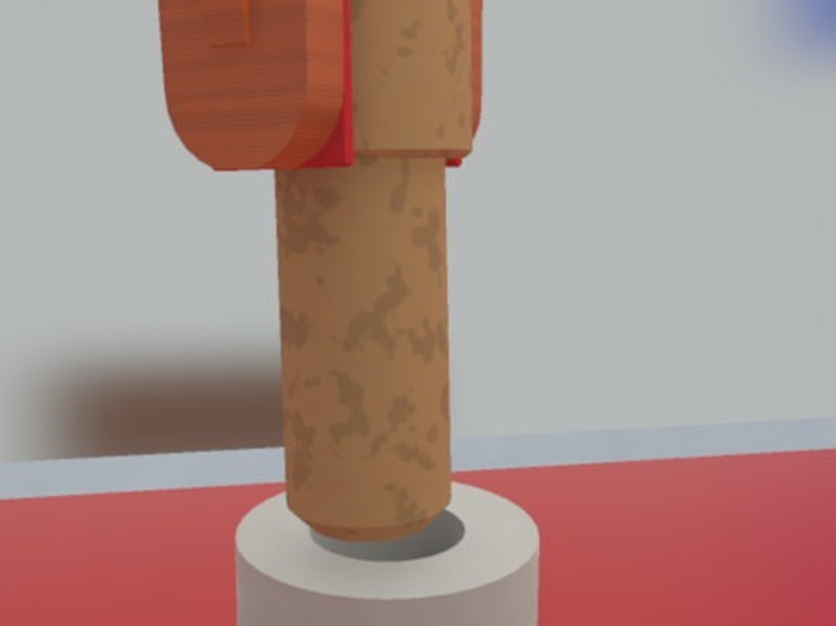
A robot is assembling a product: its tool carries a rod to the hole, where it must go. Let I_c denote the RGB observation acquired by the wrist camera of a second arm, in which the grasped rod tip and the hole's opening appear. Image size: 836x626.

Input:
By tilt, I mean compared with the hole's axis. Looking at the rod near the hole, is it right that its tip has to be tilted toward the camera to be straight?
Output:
No
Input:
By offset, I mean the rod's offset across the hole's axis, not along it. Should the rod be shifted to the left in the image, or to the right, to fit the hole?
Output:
It should be shifted to the right.
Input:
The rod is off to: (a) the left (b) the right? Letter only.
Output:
a
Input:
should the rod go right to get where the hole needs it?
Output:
yes
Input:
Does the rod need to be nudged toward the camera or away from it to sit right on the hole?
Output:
Away from it
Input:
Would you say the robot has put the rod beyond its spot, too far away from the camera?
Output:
No
